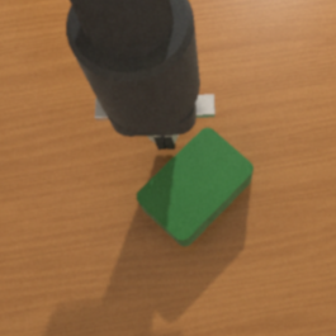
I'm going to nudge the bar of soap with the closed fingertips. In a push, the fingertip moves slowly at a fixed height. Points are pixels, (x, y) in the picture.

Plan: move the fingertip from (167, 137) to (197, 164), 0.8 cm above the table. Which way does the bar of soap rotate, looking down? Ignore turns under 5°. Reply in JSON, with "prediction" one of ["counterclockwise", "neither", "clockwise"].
{"prediction": "clockwise"}
